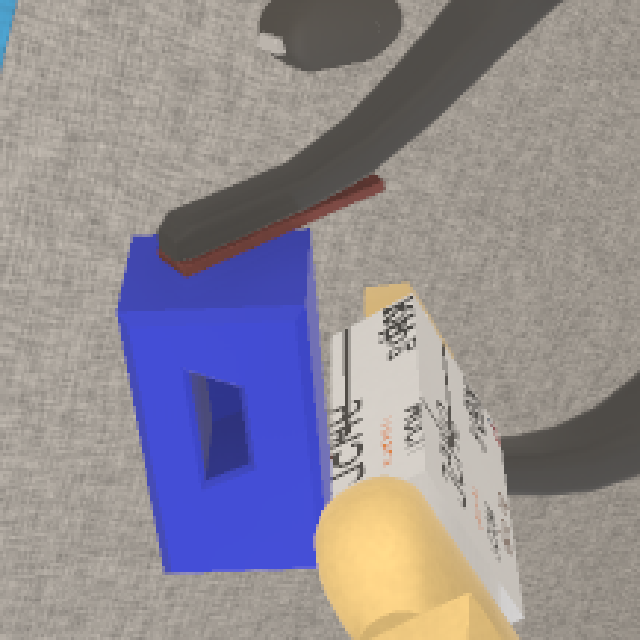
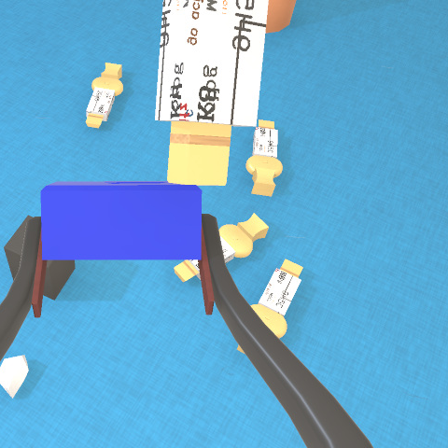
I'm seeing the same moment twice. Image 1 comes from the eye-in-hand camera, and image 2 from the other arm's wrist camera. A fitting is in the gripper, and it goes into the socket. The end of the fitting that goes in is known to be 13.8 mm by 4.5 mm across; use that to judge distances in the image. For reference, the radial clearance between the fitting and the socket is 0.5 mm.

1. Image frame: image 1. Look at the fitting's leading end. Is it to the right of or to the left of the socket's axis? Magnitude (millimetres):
21.2 mm right
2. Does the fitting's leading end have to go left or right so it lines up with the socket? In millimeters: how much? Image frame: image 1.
21.2 mm left
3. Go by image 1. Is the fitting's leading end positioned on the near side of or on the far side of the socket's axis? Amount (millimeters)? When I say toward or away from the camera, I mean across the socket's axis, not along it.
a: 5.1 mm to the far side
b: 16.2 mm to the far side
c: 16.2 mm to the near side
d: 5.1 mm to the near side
c
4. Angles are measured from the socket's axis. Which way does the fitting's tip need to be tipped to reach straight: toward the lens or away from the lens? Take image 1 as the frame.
Toward the lens, by 4°.
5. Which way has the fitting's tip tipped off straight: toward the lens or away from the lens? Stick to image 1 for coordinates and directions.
Away from the lens, by 4°.
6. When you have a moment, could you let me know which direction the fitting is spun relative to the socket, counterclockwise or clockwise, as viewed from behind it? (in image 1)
Counterclockwise
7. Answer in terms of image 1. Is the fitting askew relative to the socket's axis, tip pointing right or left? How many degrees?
1° left
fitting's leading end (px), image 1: (413, 326)
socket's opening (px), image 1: (220, 430)
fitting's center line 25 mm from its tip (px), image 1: (422, 449)
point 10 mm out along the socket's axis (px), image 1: (214, 483)
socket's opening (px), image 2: (135, 182)
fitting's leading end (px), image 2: (200, 184)
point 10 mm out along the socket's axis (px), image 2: (135, 143)
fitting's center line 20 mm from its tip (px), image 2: (208, 87)
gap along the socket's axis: 0.8 mm
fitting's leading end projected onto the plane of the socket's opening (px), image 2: (200, 188)
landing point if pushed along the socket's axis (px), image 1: (413, 321)
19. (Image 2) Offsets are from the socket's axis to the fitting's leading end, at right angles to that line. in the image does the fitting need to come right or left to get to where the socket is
left
